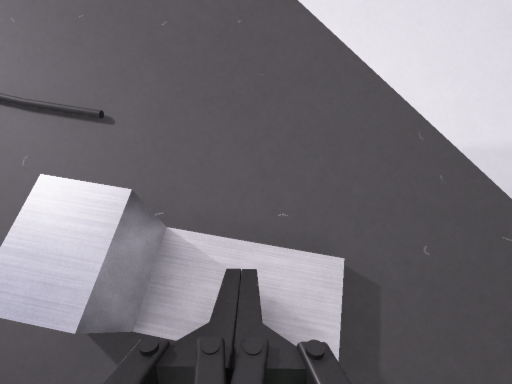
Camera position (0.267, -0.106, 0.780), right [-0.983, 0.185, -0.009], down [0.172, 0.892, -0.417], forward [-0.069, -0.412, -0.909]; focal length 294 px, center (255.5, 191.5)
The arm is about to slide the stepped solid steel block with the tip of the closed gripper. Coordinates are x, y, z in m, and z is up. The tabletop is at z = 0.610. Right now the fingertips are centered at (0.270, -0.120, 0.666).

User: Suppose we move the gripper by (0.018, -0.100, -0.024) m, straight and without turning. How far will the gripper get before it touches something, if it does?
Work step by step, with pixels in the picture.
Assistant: Path of the gripper's tip: (241, 288) to (185, 122)
Height above the table: 0.056 m to 0.032 m
After 0.065 m, a finger hits the stepped solid steel block at (121, 214).
Answer: About 0.065 m

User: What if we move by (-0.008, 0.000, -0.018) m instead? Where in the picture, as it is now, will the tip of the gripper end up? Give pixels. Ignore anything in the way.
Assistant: (263, 289)

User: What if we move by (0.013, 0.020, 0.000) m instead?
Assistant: (214, 357)

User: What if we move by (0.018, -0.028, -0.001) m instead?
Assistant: (187, 226)

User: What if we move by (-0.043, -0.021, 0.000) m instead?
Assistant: (337, 216)
